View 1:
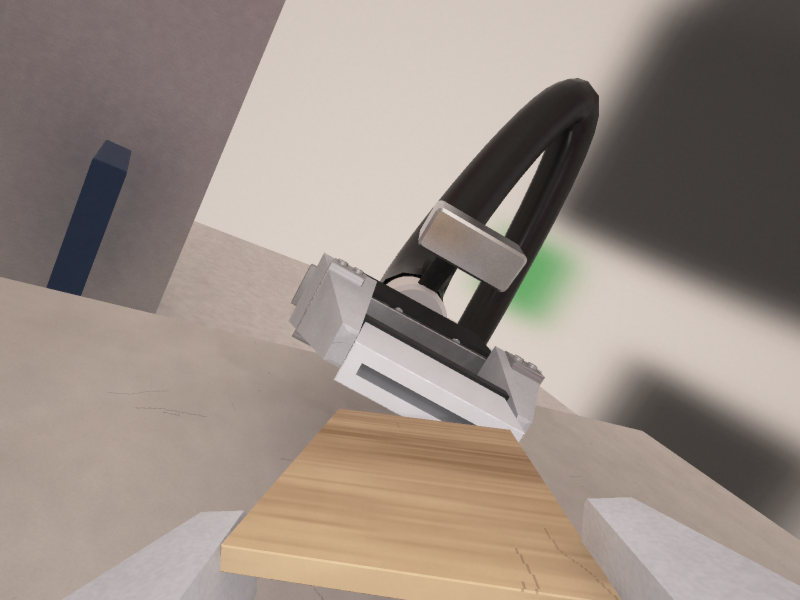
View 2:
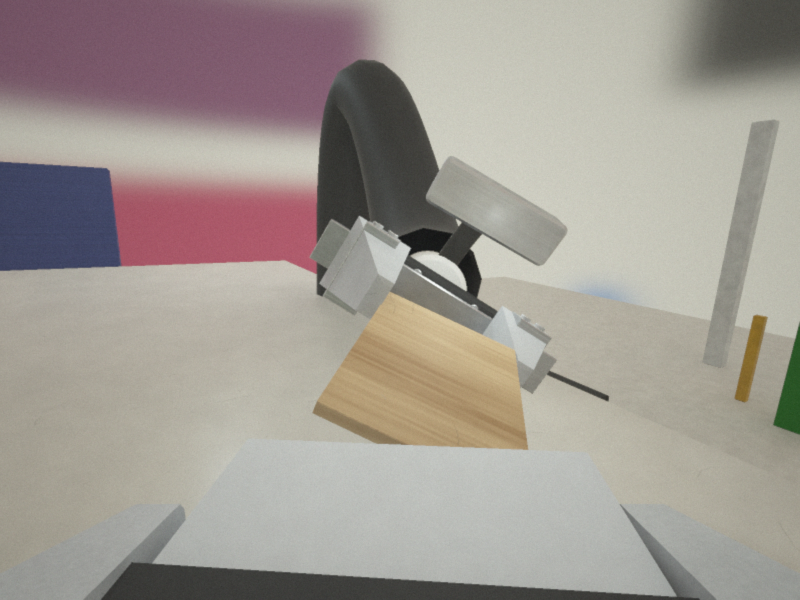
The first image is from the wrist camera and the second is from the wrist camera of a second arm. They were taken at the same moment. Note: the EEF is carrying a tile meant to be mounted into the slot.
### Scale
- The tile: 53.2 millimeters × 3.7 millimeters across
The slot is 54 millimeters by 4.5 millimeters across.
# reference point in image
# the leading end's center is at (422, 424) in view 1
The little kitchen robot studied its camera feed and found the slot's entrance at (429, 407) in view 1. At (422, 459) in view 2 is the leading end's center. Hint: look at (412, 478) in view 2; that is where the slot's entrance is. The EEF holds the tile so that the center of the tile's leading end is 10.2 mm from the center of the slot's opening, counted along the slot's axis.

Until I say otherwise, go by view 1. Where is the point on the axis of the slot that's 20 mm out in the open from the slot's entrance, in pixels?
(433, 435)
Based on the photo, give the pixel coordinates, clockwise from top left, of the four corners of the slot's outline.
(362, 363), (502, 439), (495, 450), (355, 374)
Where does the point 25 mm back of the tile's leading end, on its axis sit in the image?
(421, 453)
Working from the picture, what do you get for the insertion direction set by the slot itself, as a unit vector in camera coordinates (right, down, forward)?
[0.02, -0.17, 0.99]
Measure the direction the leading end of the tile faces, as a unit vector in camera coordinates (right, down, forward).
[0.07, 0.00, 1.00]
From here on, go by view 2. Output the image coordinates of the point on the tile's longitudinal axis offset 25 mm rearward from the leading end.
(435, 396)
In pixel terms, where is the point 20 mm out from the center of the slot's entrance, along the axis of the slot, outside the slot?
(416, 425)
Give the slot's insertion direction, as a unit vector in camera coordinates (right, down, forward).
[-0.07, 0.24, -0.97]
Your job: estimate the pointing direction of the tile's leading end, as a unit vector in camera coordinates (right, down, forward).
[-0.19, 0.36, -0.91]
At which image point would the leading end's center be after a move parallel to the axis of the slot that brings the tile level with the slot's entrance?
(421, 490)
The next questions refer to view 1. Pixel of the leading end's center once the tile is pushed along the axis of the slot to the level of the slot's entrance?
(421, 410)
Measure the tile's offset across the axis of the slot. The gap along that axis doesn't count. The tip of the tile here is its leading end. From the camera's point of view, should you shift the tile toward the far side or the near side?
The near side
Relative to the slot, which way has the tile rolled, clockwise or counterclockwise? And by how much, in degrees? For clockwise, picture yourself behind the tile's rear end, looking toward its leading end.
counterclockwise, 24°
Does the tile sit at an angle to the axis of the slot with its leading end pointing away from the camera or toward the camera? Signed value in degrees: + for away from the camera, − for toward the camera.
10
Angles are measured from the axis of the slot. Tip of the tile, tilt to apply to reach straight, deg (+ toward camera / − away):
10°
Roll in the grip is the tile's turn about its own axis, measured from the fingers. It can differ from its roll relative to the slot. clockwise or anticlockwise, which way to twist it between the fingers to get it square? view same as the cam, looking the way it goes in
anticlockwise
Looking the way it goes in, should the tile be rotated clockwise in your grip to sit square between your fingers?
No
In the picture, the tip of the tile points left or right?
right
